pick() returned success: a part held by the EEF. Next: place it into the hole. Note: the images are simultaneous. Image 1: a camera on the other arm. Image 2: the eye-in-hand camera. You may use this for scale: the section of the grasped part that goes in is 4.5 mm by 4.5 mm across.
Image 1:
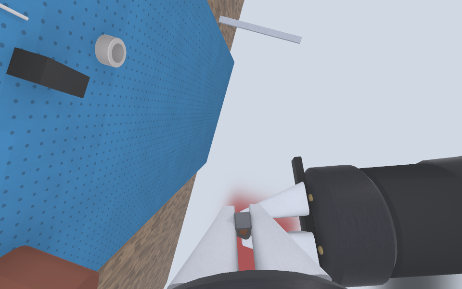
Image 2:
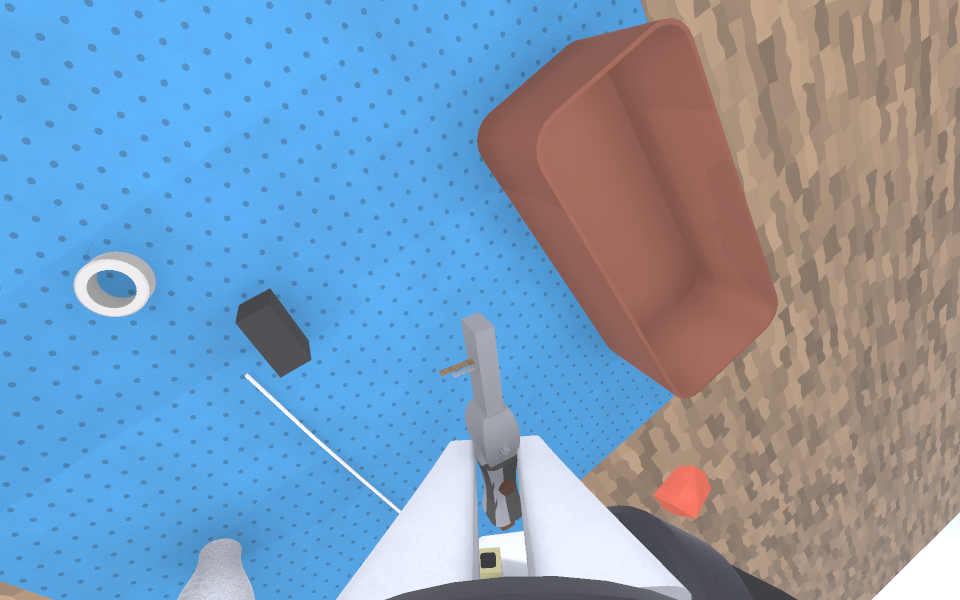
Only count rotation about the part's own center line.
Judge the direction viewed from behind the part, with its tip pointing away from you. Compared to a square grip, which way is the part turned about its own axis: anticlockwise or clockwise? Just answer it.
anticlockwise
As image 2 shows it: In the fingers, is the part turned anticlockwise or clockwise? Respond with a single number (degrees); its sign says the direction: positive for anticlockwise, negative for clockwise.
25
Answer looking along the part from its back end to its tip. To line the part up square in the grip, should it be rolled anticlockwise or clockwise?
clockwise
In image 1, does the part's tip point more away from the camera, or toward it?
toward
